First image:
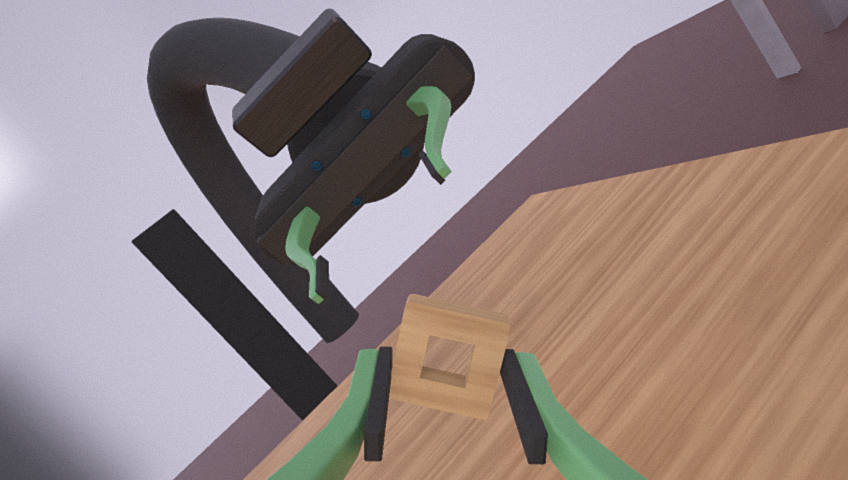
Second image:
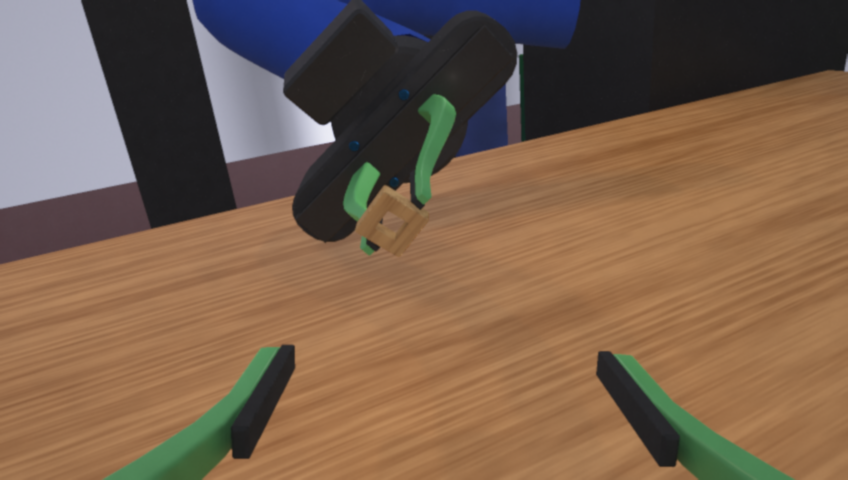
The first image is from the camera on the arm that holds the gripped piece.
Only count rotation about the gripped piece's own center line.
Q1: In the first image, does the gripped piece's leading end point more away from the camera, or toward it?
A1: Away
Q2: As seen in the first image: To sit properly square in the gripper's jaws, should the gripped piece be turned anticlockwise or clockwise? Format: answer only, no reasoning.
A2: Anticlockwise
